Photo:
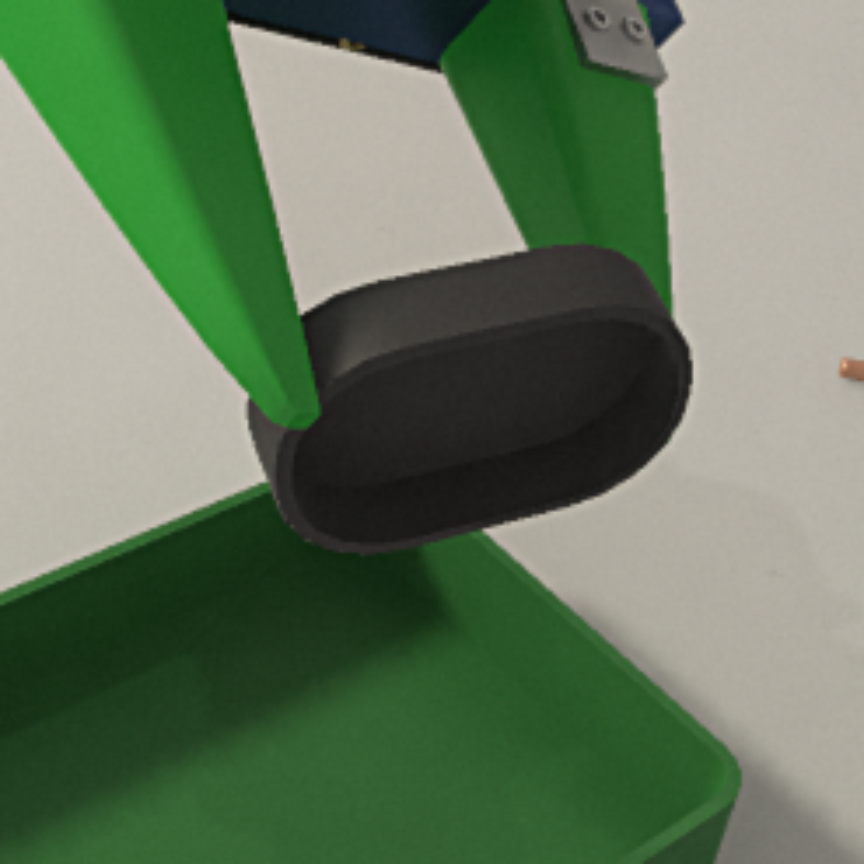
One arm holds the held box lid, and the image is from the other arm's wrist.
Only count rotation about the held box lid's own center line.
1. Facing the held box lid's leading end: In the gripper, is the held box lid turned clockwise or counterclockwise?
Counterclockwise

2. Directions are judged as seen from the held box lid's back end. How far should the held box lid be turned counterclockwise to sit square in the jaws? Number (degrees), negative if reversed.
30.0

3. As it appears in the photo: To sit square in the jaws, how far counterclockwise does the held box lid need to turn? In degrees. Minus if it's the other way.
-30.0

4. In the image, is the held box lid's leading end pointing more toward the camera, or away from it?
Toward

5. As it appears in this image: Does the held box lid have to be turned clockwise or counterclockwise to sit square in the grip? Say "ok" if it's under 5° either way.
Clockwise
